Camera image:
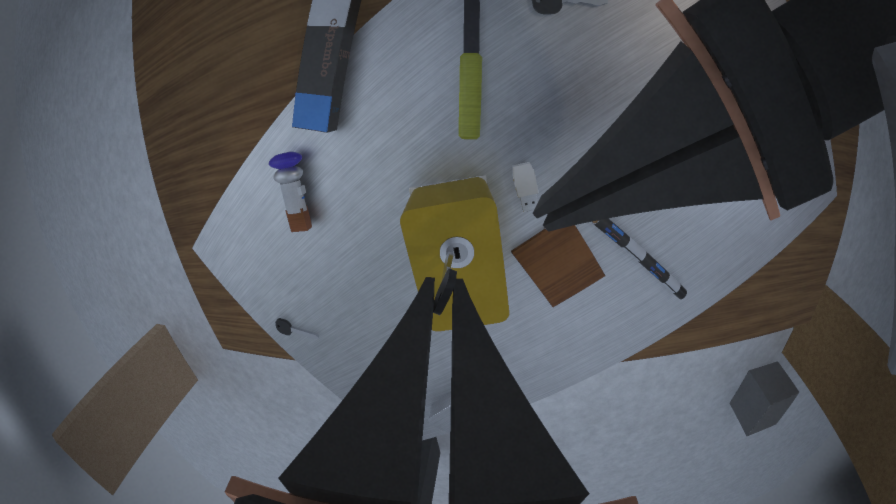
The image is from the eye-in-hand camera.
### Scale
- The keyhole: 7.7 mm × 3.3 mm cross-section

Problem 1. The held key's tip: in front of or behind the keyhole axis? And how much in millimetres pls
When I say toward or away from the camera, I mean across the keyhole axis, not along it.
0 mm

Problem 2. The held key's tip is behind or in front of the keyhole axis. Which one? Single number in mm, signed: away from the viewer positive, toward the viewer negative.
0

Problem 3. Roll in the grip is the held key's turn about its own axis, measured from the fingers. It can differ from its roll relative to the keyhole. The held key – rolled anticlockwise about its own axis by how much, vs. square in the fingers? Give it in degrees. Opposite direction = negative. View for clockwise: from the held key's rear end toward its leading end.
-20.3

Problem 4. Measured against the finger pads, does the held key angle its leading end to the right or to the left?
Right

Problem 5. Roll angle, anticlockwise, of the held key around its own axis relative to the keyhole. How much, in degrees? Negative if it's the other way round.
-33.4

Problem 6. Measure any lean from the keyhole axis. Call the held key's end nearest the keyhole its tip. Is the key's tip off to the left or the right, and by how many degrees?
The right, 2.7°

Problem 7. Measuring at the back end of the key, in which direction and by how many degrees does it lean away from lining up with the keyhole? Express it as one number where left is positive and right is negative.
+2.7°

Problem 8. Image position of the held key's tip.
[449, 253]

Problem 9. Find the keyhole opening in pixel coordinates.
[456, 253]

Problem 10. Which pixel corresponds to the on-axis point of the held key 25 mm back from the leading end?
[447, 273]

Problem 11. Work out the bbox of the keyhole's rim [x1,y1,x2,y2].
[453, 246, 460, 259]

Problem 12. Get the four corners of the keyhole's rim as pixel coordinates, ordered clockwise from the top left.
[453, 247], [458, 246], [460, 258], [455, 259]

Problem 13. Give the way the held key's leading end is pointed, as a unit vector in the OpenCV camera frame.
[0.08, -0.39, 0.92]

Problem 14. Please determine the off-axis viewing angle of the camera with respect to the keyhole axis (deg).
25.3°

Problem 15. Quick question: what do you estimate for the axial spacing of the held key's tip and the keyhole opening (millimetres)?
1 mm

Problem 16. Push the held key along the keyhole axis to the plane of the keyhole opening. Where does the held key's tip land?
[449, 252]

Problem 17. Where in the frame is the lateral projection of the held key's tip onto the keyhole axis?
[457, 254]

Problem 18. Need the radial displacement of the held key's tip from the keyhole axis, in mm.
4 mm
